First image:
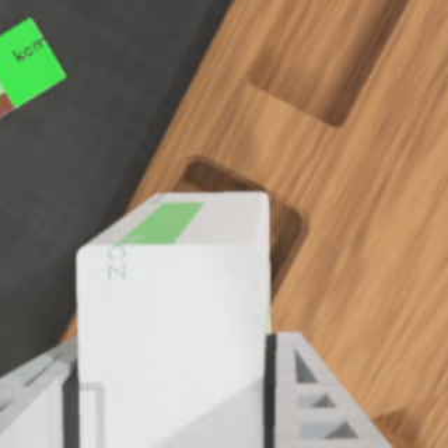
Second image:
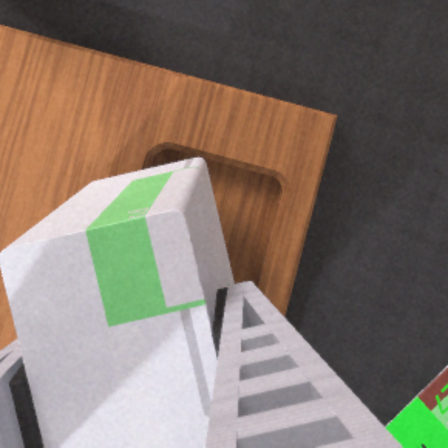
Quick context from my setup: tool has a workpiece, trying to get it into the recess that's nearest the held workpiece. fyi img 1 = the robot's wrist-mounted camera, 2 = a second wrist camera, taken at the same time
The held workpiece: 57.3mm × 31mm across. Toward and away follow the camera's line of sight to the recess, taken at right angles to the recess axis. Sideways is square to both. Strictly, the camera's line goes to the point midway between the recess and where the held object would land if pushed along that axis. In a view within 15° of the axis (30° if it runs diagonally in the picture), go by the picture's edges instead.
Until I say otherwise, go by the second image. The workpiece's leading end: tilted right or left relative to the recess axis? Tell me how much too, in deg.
0°

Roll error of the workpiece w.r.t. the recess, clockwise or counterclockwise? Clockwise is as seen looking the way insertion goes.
Counterclockwise

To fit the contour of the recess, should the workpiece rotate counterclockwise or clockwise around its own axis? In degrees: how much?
Clockwise, 28°

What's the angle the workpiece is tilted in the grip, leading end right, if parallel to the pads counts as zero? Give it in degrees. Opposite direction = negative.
0

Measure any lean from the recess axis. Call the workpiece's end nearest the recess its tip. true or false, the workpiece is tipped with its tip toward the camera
true

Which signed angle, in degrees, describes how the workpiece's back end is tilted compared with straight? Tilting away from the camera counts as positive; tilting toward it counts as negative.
+3°

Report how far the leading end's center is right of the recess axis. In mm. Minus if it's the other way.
-5

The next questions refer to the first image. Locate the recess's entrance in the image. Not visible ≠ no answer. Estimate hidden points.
(196, 287)

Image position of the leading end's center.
(211, 300)

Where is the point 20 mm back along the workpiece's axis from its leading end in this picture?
(199, 335)

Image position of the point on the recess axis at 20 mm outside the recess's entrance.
(180, 323)

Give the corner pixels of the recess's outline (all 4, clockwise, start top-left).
(189, 156), (308, 218), (203, 415), (88, 355)

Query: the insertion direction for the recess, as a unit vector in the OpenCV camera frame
[0.03, -0.06, 1.00]

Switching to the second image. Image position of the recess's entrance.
(190, 279)

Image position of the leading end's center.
(171, 277)

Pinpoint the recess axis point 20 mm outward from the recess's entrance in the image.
(183, 311)

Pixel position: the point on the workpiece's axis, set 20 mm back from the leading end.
(158, 314)

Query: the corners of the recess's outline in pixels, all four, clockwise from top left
(155, 146), (286, 181), (225, 413), (92, 378)

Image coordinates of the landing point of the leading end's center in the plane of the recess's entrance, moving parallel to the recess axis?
(172, 274)

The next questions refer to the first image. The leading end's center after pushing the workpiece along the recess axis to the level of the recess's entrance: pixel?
(212, 296)

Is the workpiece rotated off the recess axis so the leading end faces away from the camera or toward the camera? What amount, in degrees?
Away, 3°

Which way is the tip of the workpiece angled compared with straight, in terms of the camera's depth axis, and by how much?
Away from the camera, 3°
